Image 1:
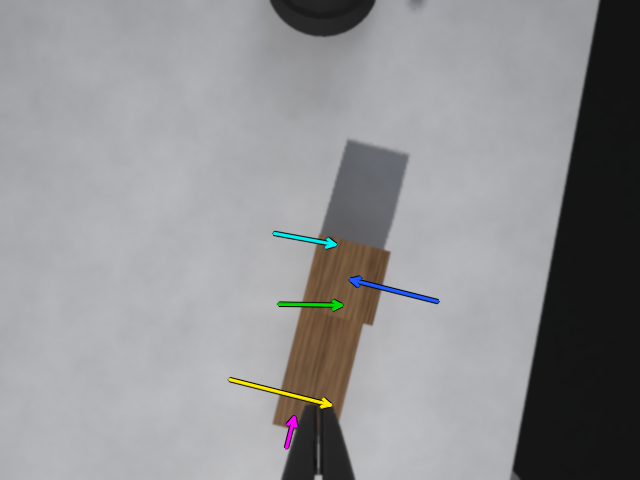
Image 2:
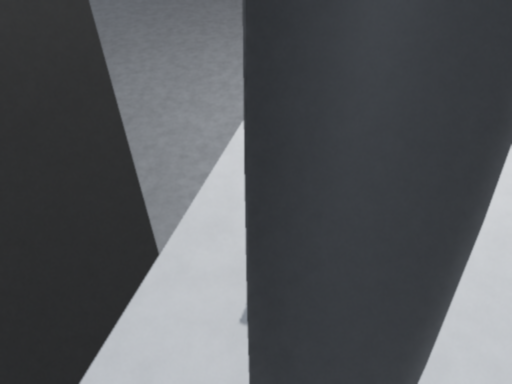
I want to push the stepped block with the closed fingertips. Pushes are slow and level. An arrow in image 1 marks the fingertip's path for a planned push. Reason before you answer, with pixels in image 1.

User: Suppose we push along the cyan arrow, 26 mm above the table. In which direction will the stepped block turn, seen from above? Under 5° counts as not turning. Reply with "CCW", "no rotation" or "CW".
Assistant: Center of mass: (336, 303)
Path: (274, 233) to (335, 244)
Looking along the push, its line passes 42 mm left of the center of mass.
Pushing on the left turns it clockwise.
Answer: CW
